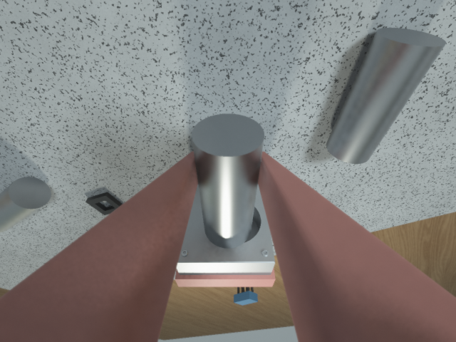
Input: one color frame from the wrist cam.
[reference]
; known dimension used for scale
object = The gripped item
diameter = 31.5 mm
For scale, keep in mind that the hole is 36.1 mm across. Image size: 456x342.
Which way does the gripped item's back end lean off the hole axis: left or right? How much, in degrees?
0.0°
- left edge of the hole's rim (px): [208, 218]
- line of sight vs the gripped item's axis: 31.2°
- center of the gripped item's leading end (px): [227, 226]
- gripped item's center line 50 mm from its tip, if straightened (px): [227, 175]
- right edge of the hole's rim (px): [260, 220]
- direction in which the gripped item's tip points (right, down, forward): [0.00, 0.71, 0.71]
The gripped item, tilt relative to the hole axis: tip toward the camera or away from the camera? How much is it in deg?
toward, 0.9°
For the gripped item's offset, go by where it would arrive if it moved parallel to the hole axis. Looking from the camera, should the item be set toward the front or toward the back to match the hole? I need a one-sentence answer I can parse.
It should be set toward the back.
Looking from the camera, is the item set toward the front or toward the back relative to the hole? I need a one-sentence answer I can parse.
It is set toward the front.
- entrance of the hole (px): [234, 219]
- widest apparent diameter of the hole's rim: 52 px
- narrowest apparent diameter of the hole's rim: 45 px
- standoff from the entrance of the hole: 0.4 mm
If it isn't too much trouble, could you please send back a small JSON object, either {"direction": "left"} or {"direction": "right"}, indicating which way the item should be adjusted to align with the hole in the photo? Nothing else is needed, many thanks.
{"direction": "right"}
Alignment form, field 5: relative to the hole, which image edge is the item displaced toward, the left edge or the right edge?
Left edge
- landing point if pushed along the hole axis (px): [227, 226]
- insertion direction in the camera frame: [0.00, 0.69, 0.72]
